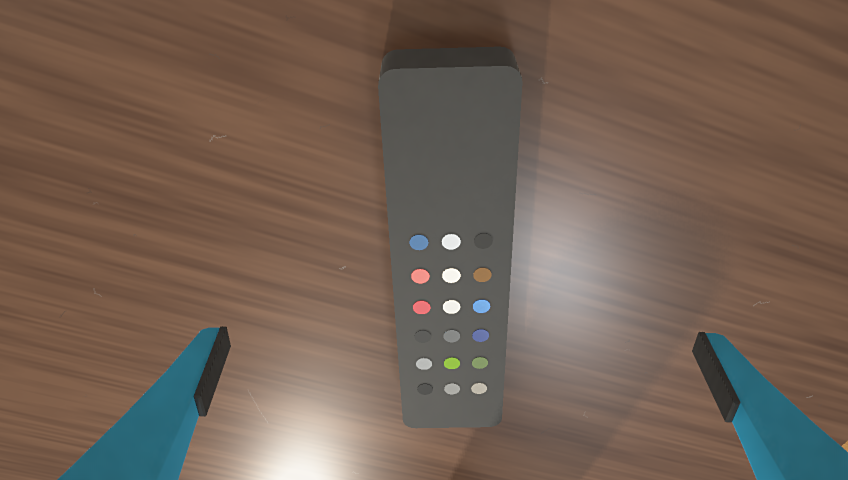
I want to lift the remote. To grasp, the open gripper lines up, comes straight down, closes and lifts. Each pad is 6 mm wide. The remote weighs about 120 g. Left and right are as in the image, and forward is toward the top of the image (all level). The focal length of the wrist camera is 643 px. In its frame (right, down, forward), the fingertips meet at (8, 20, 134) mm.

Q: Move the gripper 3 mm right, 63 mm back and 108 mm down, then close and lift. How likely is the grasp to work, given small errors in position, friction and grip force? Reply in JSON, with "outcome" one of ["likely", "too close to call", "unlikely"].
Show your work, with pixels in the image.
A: Open fingertips: (331, 264) and (573, 266)
Their height above the table: 9 mm
Way in: clear.
The fingers overlap it by 10 mm from their tips.
Width at the pads: 45 mm
Once gripped, the pads press on it head-on.
Weight: about 120 g
Center of mass: (450, 268), 2 mm horizontally from the middle of where it's gripped
The pads can hold that.
Answer: {"outcome": "likely"}
